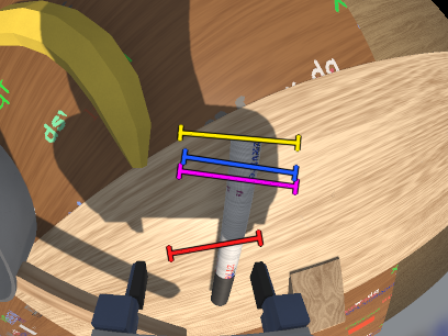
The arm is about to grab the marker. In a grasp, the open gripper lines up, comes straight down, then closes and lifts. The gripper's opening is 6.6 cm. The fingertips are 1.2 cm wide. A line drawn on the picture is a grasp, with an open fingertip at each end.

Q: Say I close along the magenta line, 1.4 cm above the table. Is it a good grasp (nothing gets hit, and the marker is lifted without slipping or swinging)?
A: No
